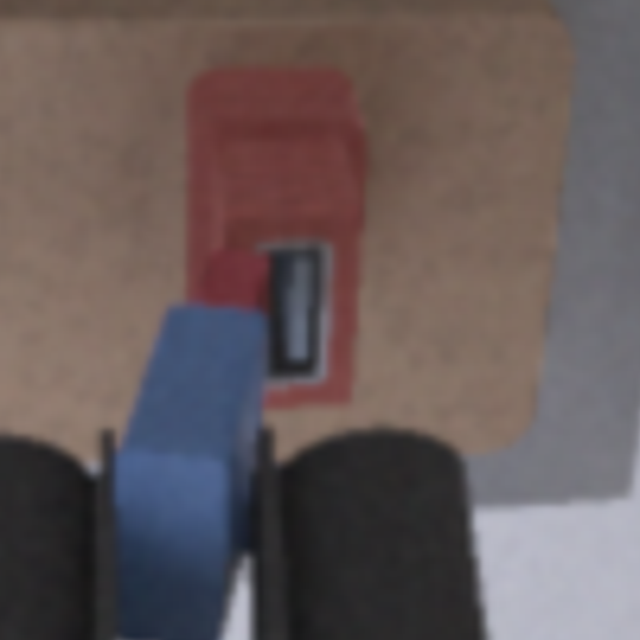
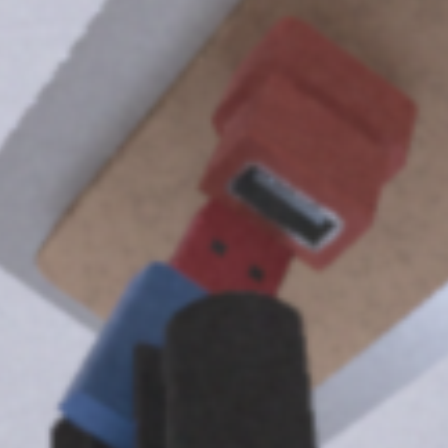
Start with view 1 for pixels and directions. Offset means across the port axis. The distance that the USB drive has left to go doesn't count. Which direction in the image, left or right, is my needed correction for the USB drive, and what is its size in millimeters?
Right, 4.0 mm
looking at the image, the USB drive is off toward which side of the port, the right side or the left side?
the left side
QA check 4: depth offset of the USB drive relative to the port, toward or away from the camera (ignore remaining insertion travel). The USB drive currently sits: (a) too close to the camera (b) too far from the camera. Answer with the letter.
a
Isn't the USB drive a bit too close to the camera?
Yes
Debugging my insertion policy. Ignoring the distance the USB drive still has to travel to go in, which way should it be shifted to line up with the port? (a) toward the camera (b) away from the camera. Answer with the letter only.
b
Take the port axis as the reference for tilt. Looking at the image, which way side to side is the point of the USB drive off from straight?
Right
